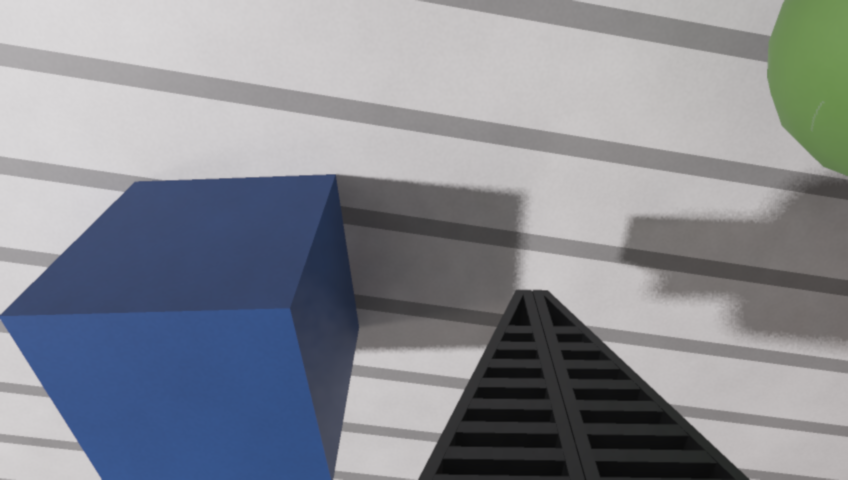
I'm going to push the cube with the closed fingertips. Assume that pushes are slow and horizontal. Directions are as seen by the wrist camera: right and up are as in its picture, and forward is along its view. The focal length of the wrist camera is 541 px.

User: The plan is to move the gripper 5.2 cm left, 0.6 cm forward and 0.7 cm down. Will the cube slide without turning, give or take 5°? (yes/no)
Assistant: yes
